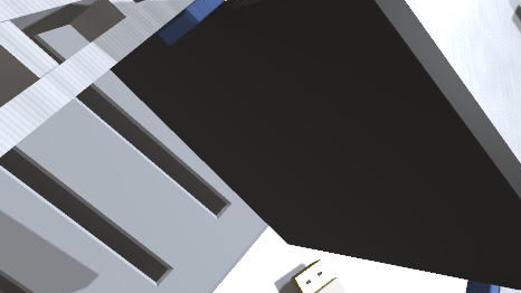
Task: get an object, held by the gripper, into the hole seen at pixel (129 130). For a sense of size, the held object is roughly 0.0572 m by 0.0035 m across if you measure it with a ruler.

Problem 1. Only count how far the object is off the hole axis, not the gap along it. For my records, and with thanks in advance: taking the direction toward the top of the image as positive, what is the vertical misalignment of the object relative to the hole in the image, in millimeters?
-8 mm

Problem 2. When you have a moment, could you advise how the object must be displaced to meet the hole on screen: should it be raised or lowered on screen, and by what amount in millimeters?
Raised, 8 mm

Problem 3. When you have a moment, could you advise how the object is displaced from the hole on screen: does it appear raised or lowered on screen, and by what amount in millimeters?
Lowered, 8 mm

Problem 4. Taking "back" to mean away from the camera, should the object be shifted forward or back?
forward

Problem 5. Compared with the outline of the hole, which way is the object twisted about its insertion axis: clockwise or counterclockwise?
It's twisted clockwise.

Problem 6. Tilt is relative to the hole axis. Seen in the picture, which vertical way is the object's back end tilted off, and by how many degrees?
Down, 6°

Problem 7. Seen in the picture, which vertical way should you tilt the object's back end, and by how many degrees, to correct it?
Up, 6°

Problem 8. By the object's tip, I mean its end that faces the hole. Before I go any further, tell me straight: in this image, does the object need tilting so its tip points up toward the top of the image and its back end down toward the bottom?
No
